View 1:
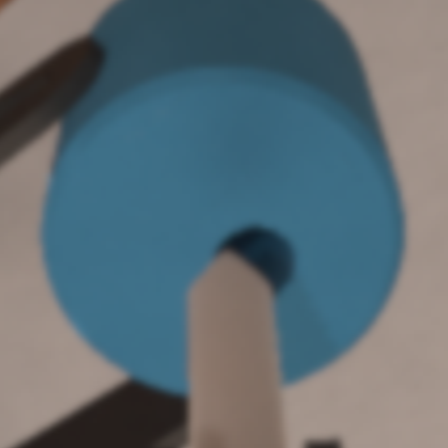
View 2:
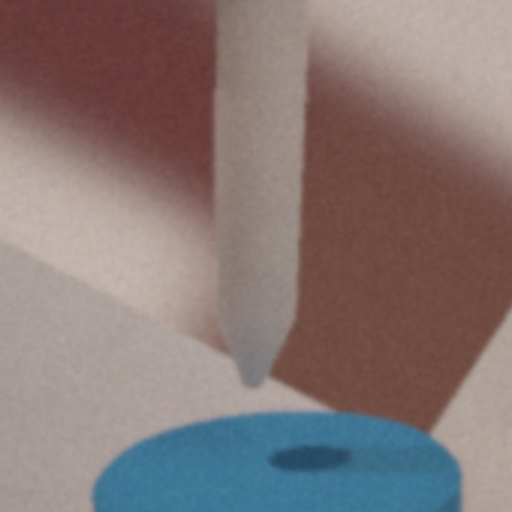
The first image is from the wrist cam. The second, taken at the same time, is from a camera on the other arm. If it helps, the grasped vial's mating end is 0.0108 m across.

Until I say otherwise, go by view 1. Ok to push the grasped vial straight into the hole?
No. Swing the grasped vial's rear end 5.9° toward the viewer, pivoting on its leading end. Shift the grasped vial 4 mm to the right and 6 mm away from the viewer. Then slide it straight in.
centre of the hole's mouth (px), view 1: (255, 265)
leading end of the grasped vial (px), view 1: (227, 260)
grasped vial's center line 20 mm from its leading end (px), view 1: (232, 348)
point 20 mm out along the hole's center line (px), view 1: (260, 334)
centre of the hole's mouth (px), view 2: (309, 456)
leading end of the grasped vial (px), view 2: (252, 385)
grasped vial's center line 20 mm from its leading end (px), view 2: (256, 236)
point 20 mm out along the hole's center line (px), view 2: (303, 314)
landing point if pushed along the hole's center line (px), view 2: (257, 458)
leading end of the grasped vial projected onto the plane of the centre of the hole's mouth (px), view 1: (225, 226)

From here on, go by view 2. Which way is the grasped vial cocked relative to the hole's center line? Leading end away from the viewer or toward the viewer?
away

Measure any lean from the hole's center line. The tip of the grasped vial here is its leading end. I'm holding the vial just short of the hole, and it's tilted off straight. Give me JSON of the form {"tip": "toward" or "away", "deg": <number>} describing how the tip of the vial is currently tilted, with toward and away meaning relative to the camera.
{"tip": "away", "deg": 2.9}
